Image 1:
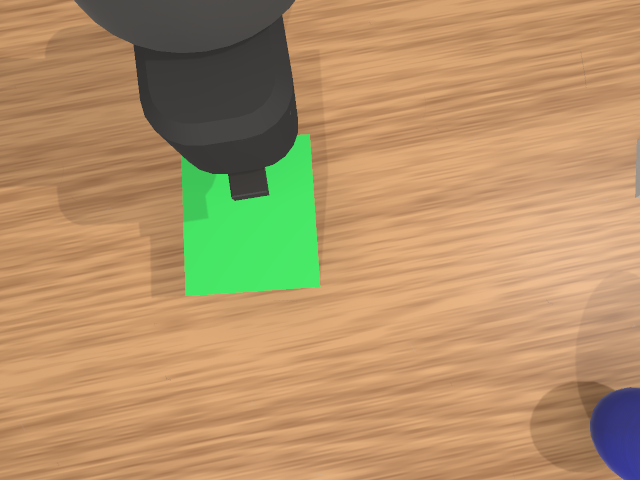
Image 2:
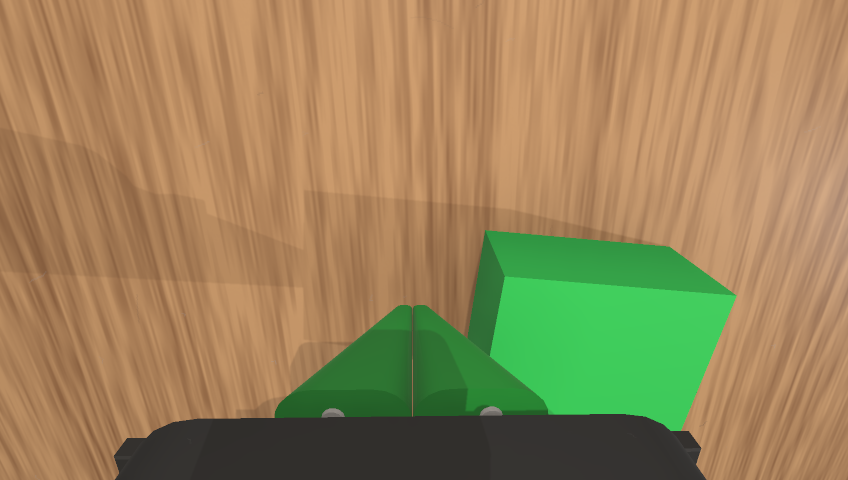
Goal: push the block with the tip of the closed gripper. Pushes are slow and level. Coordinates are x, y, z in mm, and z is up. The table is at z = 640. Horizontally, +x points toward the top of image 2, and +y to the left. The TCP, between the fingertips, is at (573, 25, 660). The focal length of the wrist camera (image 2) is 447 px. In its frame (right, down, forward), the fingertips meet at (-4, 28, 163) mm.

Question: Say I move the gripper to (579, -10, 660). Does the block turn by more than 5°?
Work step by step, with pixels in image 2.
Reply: The push goes from (412, 317) to (507, 303).
In image 2, it goes mostly right.
The center of mass is at (577, 335).
The push's line passes above the center of mass.
Pushing right, above the center of mass, turns it clockwise.
Answer: Yes
